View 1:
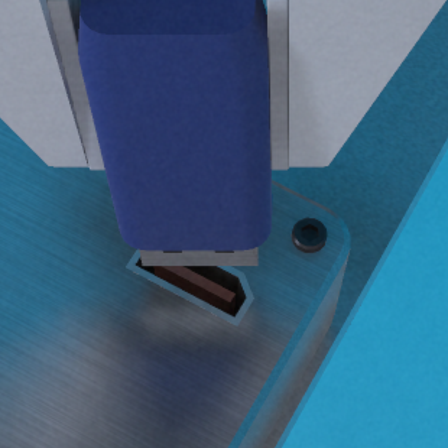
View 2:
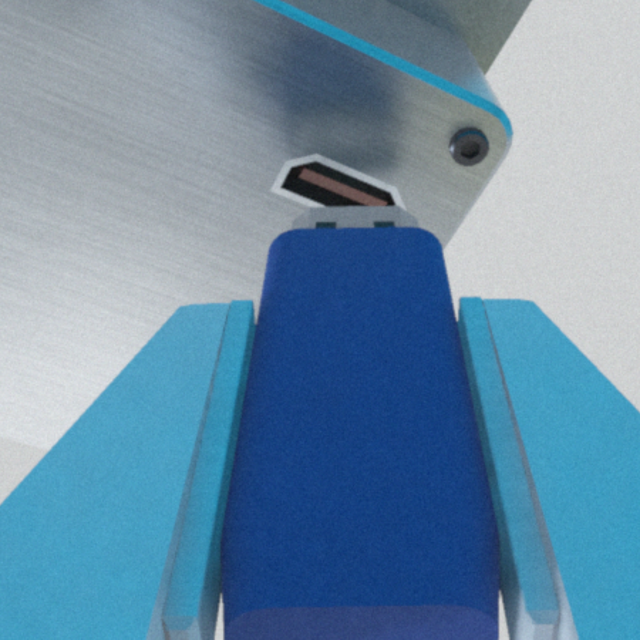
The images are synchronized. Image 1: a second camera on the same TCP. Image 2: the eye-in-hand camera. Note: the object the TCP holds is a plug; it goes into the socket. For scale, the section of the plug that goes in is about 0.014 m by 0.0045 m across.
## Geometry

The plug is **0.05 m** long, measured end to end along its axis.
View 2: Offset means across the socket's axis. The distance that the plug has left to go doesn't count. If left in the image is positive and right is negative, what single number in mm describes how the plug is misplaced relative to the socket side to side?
-1 mm
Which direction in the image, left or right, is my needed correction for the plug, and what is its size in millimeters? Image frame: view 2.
Left, 1 mm
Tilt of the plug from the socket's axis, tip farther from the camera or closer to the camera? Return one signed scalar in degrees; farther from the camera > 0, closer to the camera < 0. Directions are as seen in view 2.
+2
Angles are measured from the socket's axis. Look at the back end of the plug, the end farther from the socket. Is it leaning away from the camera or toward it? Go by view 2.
Toward it
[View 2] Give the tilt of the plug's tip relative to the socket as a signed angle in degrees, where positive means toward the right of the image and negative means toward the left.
+3°
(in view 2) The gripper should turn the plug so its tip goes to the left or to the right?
So the tip goes to the left.
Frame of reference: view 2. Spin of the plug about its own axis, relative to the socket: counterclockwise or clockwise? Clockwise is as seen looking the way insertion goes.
counterclockwise
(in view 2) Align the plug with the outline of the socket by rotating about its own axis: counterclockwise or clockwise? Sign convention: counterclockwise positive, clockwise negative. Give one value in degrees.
-28
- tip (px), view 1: (201, 250)
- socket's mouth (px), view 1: (194, 275)
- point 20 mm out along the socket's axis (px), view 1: (194, 203)
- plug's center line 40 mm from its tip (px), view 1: (176, 58)
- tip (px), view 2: (355, 223)
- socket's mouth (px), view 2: (344, 193)
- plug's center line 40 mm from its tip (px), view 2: (359, 516)
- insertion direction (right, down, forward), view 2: [-0.07, -0.52, 0.85]
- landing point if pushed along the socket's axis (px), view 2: (350, 191)
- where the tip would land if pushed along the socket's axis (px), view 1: (200, 273)
